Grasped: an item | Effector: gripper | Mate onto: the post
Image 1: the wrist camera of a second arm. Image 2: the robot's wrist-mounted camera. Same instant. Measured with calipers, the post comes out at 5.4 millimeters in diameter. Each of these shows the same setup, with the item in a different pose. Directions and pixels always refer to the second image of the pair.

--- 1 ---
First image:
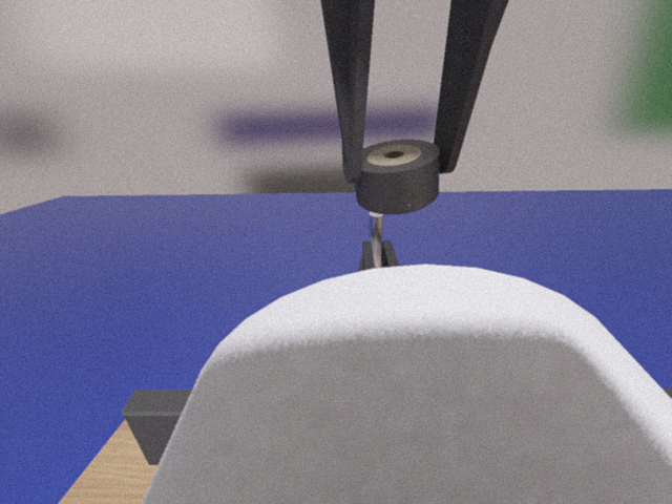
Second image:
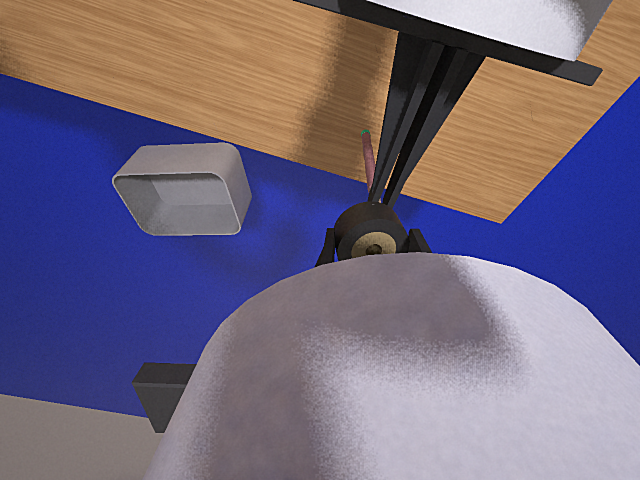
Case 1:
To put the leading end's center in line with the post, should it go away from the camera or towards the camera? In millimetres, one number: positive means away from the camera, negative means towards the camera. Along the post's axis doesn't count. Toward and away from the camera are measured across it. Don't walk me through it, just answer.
3.8
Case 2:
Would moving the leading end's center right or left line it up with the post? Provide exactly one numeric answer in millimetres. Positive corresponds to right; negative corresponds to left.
6.0
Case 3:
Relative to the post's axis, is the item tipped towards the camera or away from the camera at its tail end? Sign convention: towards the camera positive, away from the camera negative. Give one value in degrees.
0
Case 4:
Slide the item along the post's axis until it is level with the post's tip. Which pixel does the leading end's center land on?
(365, 221)

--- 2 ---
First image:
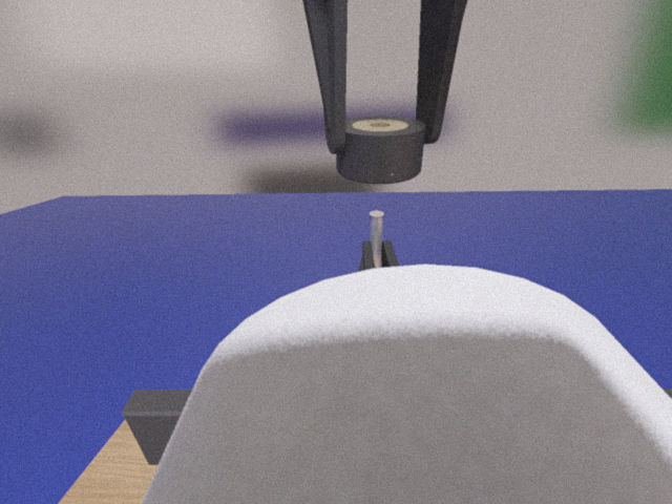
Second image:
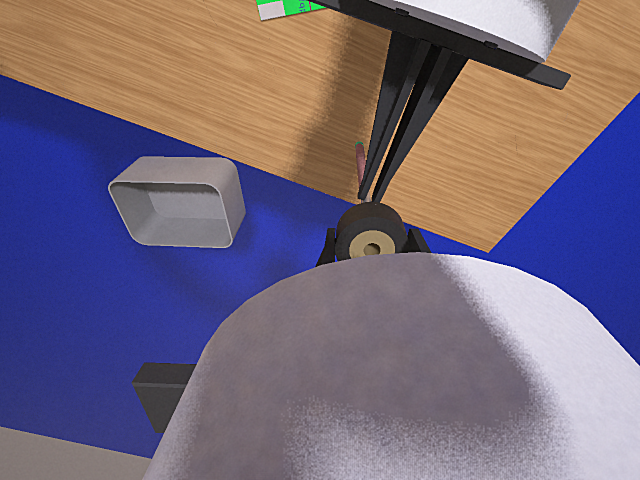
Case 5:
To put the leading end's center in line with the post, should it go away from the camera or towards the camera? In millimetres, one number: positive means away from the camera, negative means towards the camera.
0.0
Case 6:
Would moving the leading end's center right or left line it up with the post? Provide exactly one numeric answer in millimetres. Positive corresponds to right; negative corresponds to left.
0.0
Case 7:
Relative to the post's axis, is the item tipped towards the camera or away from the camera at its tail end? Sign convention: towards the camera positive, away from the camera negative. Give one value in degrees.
0
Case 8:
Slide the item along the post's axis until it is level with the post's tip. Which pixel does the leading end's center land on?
(367, 215)

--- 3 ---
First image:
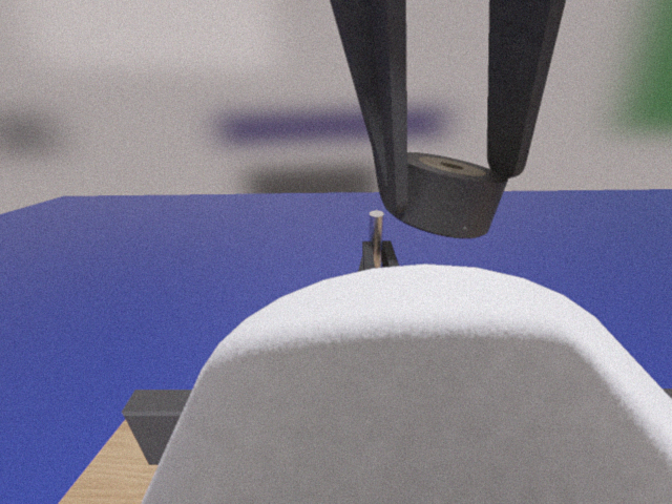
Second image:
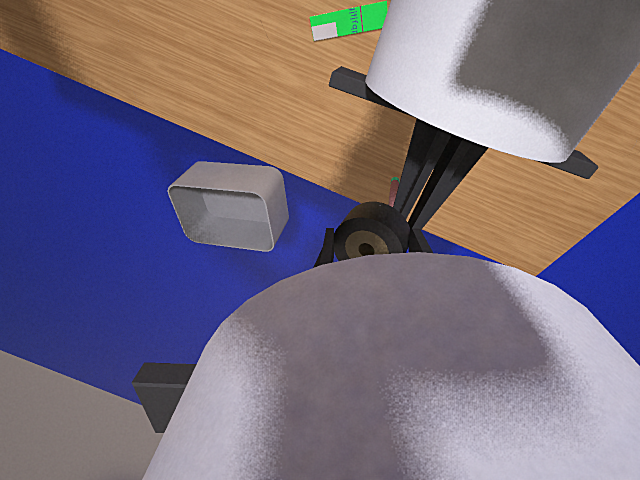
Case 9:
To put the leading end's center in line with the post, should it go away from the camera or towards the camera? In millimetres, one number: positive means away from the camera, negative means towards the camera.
30.9
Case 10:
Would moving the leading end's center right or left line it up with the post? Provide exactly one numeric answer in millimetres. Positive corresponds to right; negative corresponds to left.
6.5
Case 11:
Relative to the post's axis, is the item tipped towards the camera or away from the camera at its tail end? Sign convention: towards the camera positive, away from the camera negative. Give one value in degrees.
-2
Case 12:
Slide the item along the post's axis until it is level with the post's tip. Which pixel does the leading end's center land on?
(379, 219)

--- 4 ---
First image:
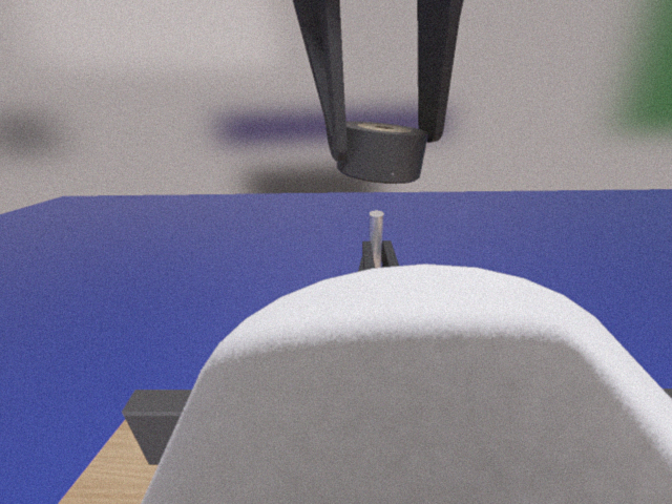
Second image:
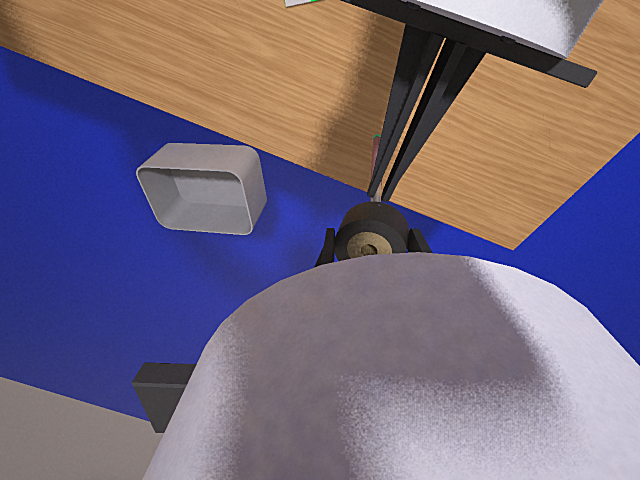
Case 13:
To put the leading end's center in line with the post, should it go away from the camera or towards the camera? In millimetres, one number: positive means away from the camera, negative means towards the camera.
-0.3
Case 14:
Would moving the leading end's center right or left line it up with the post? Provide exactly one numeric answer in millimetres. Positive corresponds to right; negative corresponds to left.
0.0
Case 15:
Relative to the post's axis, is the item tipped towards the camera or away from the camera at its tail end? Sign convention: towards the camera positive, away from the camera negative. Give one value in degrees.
-3
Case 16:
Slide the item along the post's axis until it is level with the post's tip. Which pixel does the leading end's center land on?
(375, 213)

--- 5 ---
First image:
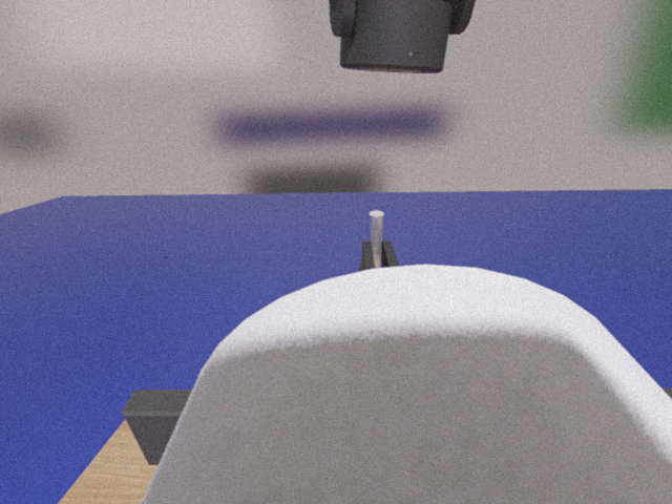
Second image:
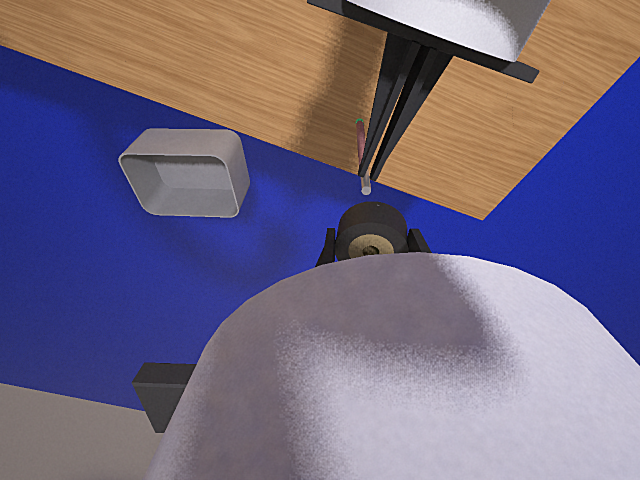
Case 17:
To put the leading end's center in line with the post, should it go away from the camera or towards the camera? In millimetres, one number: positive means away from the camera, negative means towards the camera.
6.3
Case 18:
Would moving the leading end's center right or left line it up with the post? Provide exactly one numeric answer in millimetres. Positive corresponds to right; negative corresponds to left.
-1.0
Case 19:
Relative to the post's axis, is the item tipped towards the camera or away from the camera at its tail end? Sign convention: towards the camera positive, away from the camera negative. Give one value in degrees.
-4
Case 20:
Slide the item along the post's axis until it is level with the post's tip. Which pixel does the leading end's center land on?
(367, 180)

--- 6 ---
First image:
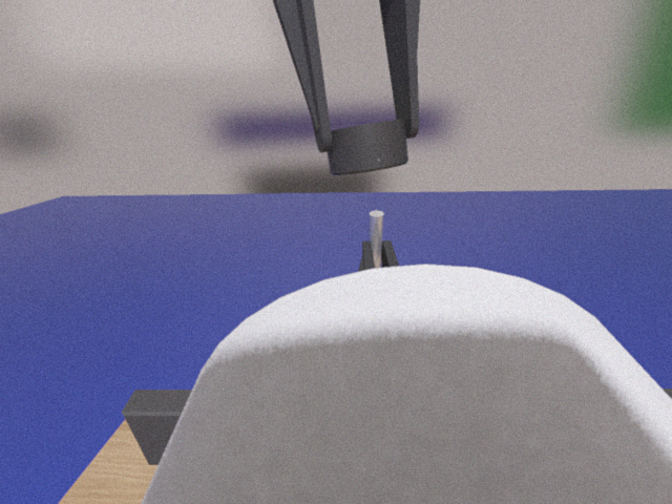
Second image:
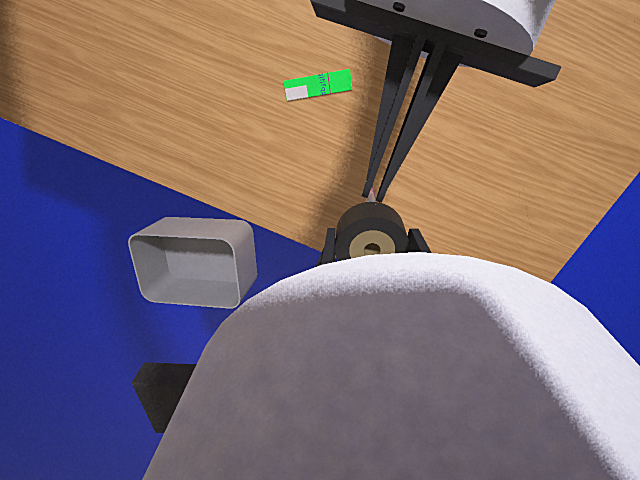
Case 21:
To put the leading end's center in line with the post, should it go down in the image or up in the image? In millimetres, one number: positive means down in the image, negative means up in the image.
-9.6
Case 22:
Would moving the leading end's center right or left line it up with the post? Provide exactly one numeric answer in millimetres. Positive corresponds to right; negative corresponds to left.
0.3
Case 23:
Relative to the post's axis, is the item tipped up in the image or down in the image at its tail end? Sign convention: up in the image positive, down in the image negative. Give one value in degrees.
-16
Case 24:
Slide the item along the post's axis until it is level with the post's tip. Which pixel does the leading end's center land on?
(369, 225)
